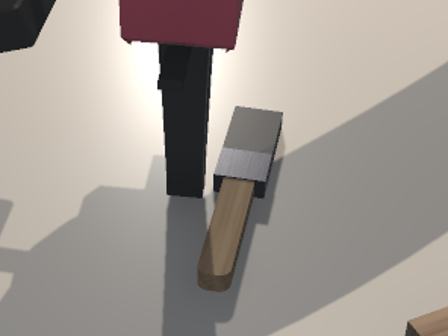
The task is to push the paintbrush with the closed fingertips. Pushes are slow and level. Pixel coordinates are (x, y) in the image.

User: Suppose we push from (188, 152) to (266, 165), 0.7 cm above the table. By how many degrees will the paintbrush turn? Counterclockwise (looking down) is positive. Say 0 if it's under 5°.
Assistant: -26
